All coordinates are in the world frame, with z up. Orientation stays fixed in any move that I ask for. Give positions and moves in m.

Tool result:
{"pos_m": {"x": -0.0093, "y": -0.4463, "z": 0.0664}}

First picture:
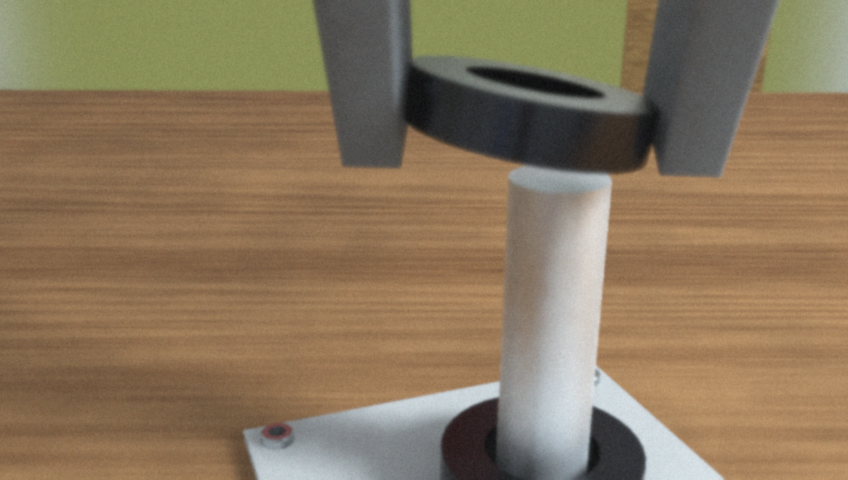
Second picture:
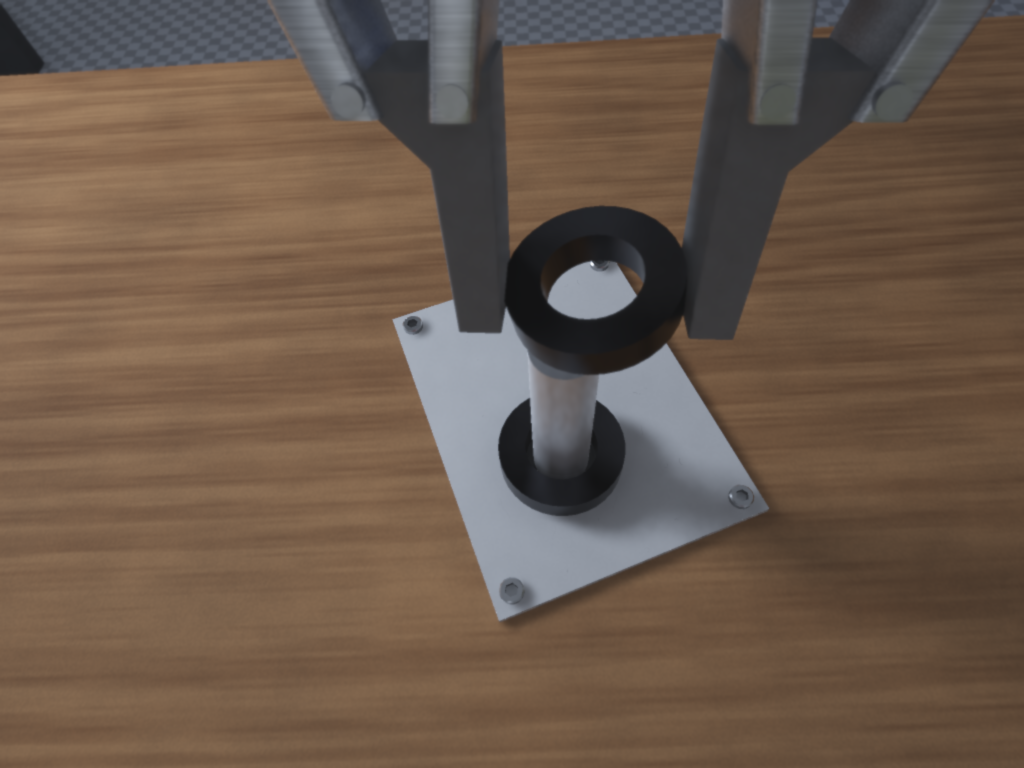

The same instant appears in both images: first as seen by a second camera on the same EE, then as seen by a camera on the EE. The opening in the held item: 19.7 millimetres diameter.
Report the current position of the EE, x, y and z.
{"x": -0.0093, "y": -0.4463, "z": 0.0664}

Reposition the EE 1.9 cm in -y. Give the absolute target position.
{"x": -0.0093, "y": -0.4653, "z": 0.0664}

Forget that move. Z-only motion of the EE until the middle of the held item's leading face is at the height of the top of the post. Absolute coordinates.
{"x": -0.0093, "y": -0.4463, "z": 0.0588}
